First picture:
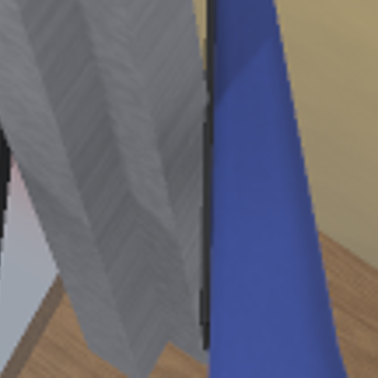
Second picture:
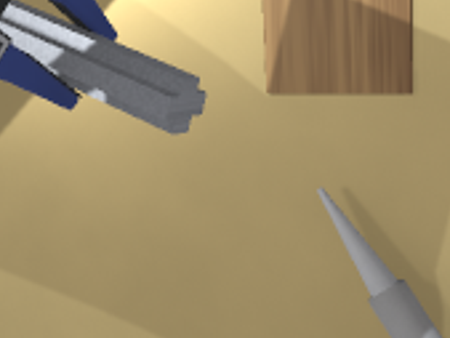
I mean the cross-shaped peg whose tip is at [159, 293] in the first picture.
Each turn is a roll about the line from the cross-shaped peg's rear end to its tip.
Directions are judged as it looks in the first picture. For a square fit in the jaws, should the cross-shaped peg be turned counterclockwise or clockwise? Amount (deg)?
31 degrees counterclockwise
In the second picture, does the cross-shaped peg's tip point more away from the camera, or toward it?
toward
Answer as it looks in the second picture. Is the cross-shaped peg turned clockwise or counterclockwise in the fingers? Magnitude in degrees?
31 degrees counterclockwise
